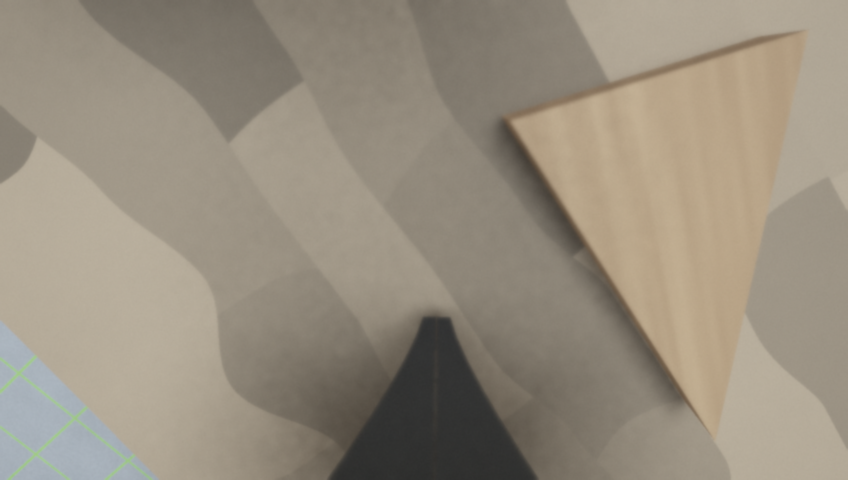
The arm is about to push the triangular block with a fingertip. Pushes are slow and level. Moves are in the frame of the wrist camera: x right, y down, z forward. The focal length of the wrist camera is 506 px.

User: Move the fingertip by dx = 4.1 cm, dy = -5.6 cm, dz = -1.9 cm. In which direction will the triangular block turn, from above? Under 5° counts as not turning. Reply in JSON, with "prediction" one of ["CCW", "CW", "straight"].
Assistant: {"prediction": "CW"}

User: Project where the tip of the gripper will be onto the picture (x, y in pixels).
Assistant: (647, 54)
